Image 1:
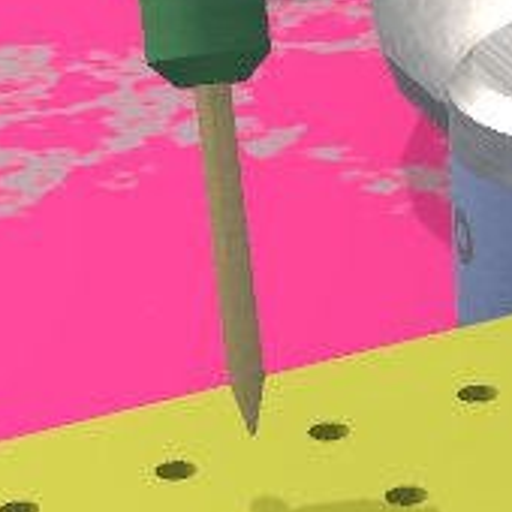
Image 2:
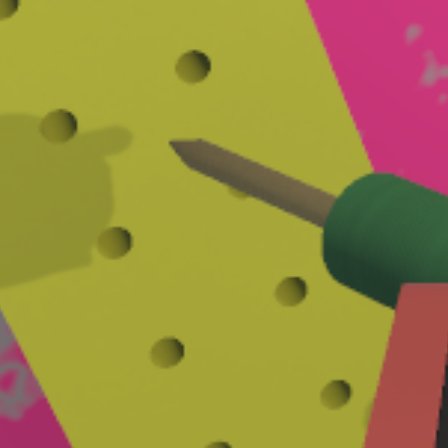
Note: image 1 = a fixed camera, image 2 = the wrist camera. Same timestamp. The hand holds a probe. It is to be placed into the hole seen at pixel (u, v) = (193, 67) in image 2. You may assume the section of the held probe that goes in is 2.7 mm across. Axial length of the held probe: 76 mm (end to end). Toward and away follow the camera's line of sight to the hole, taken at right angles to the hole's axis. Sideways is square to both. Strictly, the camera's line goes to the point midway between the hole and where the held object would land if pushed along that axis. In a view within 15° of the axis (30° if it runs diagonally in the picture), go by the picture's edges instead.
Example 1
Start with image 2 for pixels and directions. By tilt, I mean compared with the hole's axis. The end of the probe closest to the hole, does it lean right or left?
It leans left.
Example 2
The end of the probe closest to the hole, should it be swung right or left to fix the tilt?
It should be swung right.
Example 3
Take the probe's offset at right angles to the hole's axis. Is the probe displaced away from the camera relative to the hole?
Yes
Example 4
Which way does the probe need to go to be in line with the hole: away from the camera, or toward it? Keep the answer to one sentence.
It needs to go toward the camera.
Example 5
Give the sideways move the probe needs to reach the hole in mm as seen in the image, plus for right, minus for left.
+4.8 mm
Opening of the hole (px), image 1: (175, 470)
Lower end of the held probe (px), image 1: (253, 435)
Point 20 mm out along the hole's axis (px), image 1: (157, 215)
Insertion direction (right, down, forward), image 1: [0.07, 0.94, 0.32]
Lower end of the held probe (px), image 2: (171, 142)
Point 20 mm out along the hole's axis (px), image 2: (239, 143)
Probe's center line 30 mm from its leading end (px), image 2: (392, 239)
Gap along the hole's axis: 3.5 mm
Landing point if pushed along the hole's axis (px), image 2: (164, 129)
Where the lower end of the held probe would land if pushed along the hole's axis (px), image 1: (255, 479)
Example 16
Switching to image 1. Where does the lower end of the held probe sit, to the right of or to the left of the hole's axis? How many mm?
Right, 5.7 mm
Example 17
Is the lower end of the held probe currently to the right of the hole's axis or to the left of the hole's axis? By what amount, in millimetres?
Right, 5.7 mm
